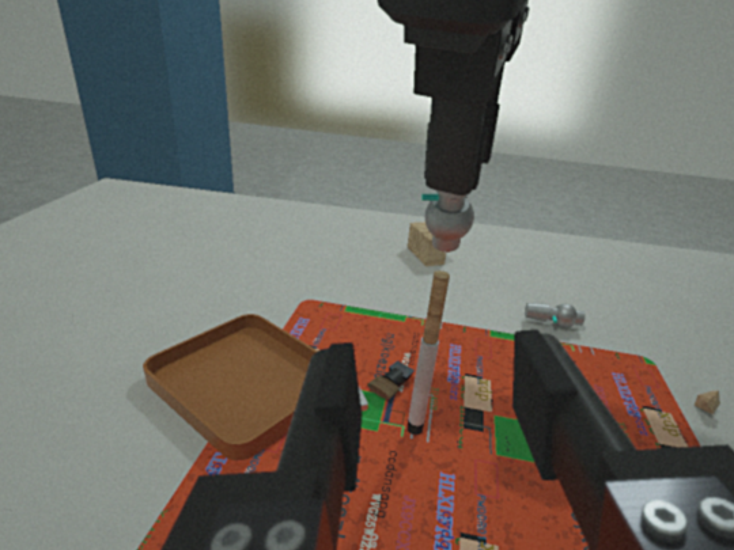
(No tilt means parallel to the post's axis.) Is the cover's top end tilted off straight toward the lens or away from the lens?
Toward the lens, 18 degrees.
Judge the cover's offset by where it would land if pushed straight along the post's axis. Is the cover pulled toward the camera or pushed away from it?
pulled
